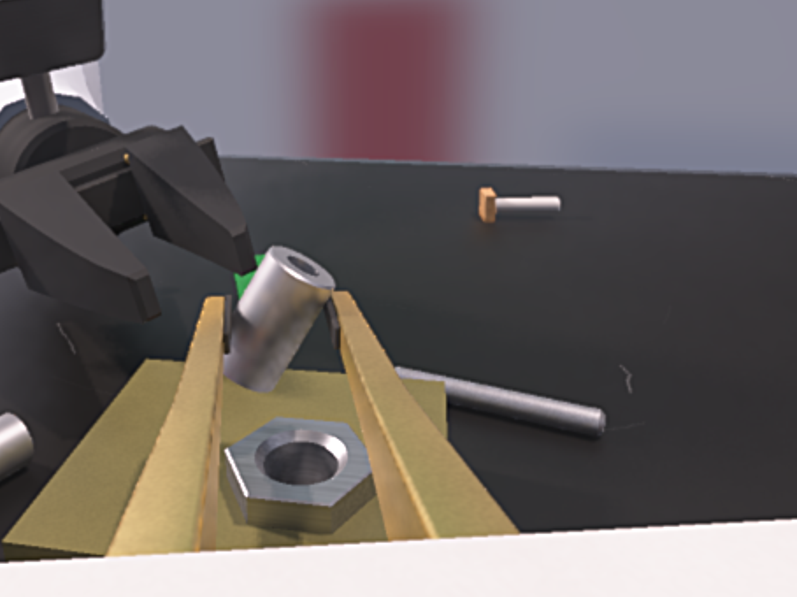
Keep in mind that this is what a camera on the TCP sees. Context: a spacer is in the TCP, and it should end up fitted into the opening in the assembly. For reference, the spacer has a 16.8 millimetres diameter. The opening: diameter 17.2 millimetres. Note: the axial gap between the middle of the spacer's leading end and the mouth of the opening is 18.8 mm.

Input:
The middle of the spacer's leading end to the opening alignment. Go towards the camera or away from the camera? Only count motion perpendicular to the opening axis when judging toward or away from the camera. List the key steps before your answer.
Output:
Tip at x=242, y=368, opening at x=300, y=455
Gap along the axis ≈ 18.8 mm
Pushed straight in, it lands at x=246, y=440
Its miss has a component of 17.8 px away from the camera
Scale that way ≈ 2.53 px/mm
Offset = 17.8 / 2.53 = 7.0 mm
Final answer: Towards

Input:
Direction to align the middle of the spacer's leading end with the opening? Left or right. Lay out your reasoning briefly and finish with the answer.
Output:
Tip at x=242, y=368, opening at x=300, y=455
Gap along the axis ≈ 18.8 mm
Pushed straight in, it lands at x=246, y=440
Its miss has a component of 53.6 px left
Scale that way ≈ 4.31 px/mm
Offset = 53.6 / 4.31 = 12.4 mm
Final answer: Right

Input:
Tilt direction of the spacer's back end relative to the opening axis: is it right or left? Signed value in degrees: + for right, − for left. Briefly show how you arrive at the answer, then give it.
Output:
Tip at x=242, y=368
20 mm back along its center line: x=284, y=297
If it were straight, that would be at x=239, y=287
The difference has a component of 45.5 px right
At about 4.49 px/mm, that's 45.5 / 4.49 = 10.1 mm
Its back end leans asin(10.1 / 20) = 30° that way, so its tip points left
Final answer: +30

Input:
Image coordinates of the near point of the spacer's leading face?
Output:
x=242, y=386

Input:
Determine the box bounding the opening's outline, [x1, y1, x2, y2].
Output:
[263, 434, 338, 479]

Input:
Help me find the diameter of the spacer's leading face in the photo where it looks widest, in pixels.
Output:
73

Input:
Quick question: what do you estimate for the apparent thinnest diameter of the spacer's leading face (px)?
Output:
31

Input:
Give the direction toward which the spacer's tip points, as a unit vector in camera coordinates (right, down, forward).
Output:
[-0.48, 0.85, 0.22]

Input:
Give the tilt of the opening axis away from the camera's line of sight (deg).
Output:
55

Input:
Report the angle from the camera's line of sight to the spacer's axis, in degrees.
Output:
65

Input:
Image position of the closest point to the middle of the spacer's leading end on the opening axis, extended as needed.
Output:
x=298, y=381

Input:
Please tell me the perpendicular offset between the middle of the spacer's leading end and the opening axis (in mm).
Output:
14.3
